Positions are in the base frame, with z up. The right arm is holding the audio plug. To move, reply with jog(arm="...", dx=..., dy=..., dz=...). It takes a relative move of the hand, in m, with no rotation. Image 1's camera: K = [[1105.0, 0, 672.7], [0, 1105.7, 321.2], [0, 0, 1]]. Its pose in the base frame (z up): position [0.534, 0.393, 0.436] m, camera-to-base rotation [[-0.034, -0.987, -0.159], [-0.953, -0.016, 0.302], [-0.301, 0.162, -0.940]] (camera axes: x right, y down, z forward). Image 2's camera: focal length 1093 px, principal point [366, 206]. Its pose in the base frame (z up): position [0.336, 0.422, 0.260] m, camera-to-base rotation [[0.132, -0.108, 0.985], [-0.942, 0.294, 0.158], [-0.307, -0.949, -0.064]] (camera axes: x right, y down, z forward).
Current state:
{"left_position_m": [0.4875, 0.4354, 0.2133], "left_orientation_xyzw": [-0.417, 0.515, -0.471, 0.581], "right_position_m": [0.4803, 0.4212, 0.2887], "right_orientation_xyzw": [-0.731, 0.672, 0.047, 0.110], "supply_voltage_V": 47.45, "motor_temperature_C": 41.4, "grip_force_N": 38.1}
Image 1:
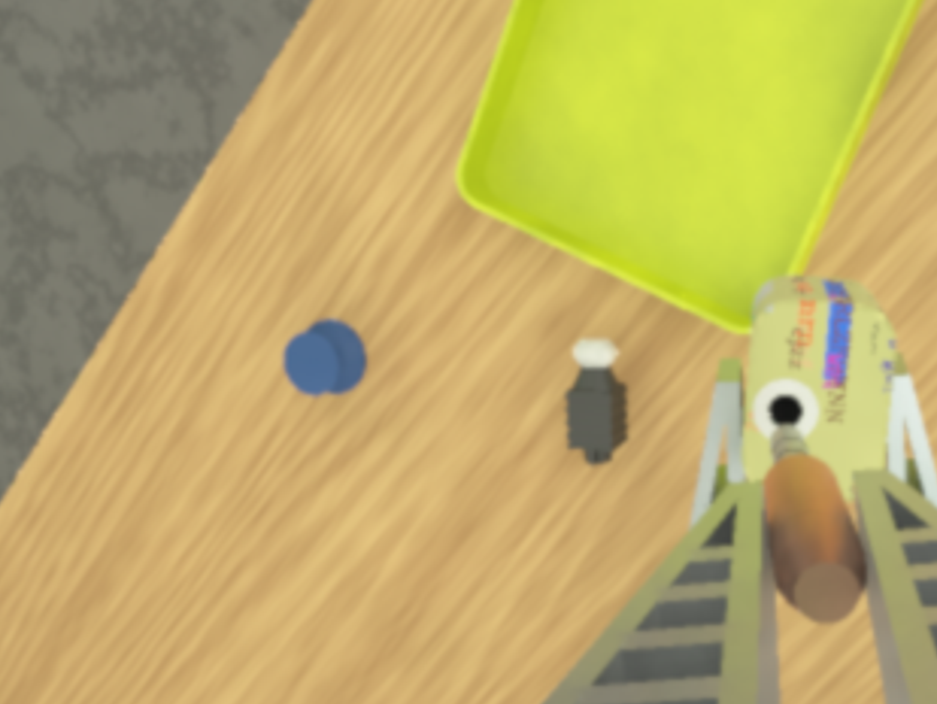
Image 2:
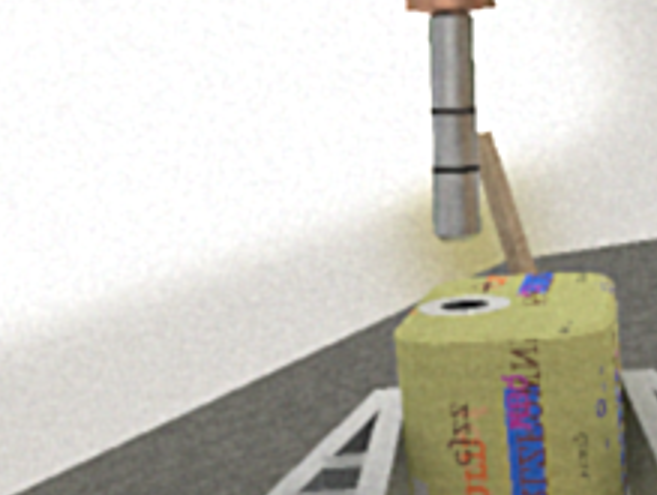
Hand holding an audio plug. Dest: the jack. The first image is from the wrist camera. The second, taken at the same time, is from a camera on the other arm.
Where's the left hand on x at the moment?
0.4875
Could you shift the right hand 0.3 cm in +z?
jog(arm="right", dx=0.0000, dy=0.0000, dz=0.0030)
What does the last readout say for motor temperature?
41.4 C
